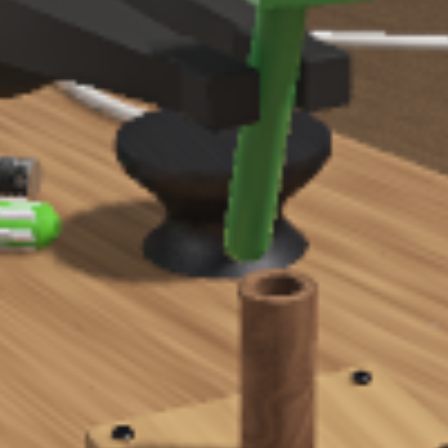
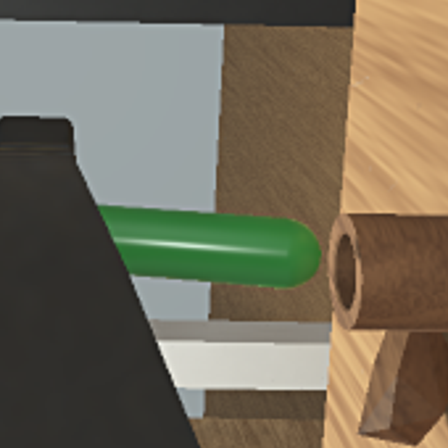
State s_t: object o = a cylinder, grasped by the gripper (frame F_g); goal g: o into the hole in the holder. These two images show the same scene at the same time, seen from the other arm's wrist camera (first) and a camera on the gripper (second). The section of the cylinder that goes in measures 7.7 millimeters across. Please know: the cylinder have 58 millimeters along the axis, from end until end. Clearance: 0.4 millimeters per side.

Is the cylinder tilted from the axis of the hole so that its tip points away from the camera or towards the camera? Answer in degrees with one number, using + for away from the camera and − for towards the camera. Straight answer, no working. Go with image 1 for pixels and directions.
9
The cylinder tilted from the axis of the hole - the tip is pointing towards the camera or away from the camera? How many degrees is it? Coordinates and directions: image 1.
9° away
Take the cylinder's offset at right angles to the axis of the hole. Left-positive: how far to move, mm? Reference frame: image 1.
-5 mm
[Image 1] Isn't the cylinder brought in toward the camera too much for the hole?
No
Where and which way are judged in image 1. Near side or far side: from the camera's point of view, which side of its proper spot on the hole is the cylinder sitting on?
Far side
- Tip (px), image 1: [244, 258]
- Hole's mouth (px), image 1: [277, 284]
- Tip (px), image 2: [320, 255]
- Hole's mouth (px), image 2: [344, 271]
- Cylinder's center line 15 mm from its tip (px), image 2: [181, 244]
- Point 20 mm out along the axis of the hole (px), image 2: [168, 267]
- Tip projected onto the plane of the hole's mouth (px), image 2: [358, 256]
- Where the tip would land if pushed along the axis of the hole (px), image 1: [244, 281]
